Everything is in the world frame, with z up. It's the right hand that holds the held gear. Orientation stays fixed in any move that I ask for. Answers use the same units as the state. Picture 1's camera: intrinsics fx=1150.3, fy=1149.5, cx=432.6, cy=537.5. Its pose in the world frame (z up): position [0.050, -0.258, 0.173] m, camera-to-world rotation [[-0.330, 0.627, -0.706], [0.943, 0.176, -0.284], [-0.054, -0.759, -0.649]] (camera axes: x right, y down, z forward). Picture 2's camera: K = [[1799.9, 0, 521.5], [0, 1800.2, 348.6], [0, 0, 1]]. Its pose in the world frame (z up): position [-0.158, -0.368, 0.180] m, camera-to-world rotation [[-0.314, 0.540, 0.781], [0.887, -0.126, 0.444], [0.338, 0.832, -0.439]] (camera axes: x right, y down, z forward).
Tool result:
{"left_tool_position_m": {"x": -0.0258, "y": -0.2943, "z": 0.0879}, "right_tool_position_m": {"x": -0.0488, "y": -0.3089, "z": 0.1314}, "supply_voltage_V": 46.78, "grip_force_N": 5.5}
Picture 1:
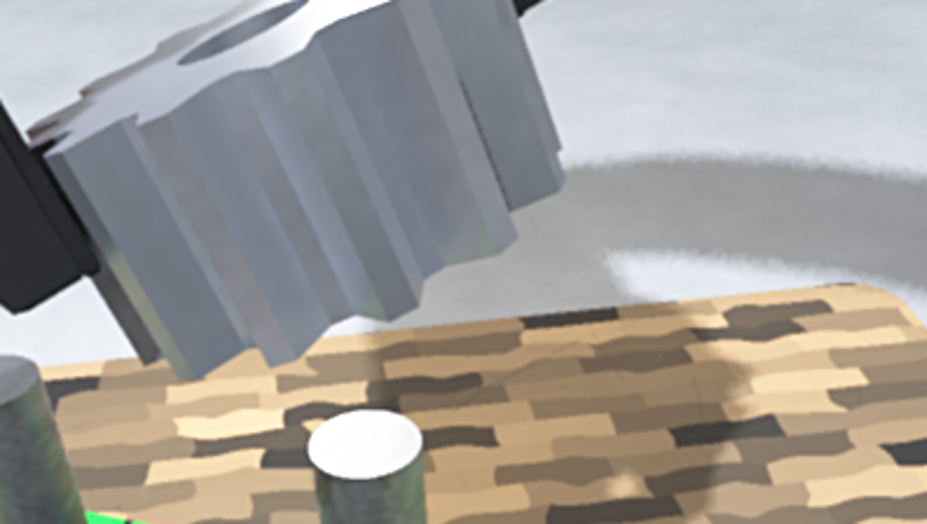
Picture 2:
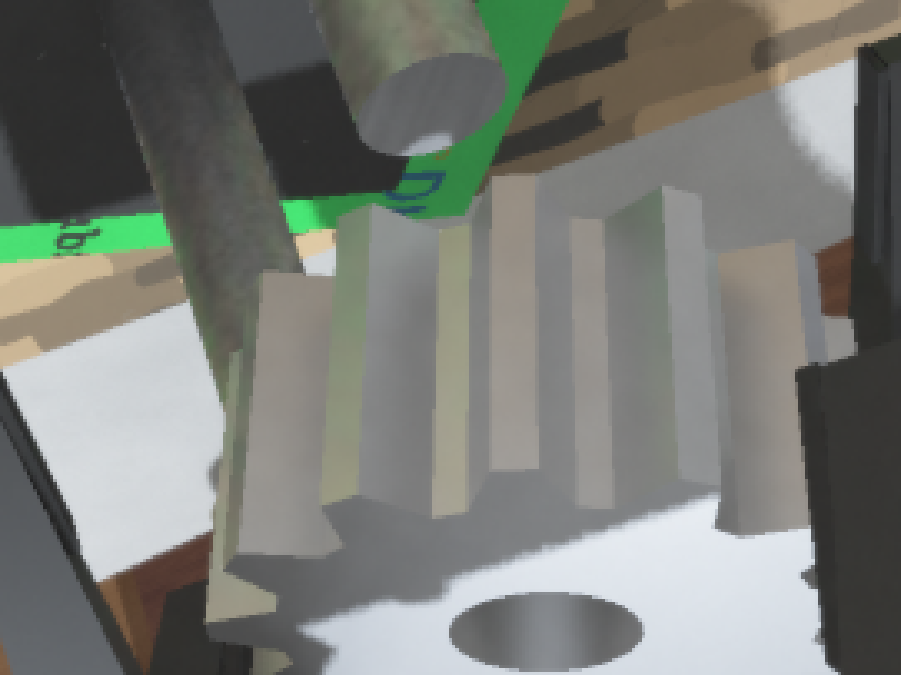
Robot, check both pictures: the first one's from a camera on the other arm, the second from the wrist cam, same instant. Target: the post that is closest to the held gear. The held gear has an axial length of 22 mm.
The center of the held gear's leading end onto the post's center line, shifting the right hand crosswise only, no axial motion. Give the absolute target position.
{"x": -0.0496, "y": -0.3096, "z": 0.1314}
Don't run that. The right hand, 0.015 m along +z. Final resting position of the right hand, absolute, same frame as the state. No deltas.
{"x": -0.0488, "y": -0.3089, "z": 0.1464}
